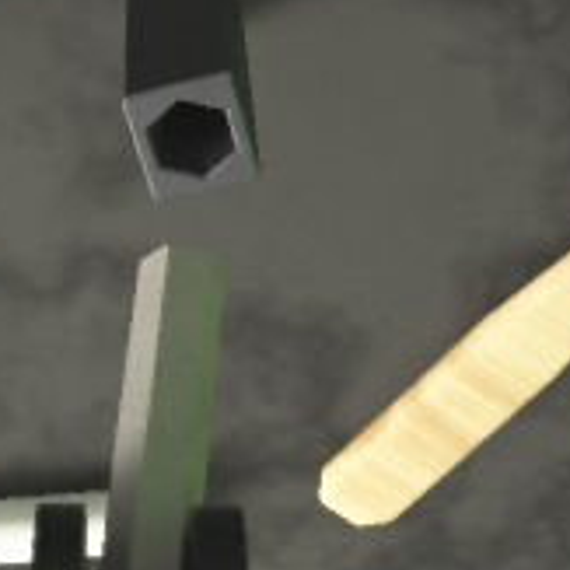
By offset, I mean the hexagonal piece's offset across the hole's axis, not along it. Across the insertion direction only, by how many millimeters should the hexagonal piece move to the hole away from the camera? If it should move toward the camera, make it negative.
-3.5 mm
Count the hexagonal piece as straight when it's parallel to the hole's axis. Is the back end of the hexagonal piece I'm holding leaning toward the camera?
No.
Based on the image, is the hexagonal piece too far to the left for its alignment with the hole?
Yes
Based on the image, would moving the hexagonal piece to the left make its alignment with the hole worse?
Yes
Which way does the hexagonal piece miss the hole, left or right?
left
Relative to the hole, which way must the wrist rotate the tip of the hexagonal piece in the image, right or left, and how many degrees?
Left, 6 degrees
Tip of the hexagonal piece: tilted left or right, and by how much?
Right by 6°
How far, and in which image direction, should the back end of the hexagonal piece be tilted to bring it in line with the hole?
6° to the right
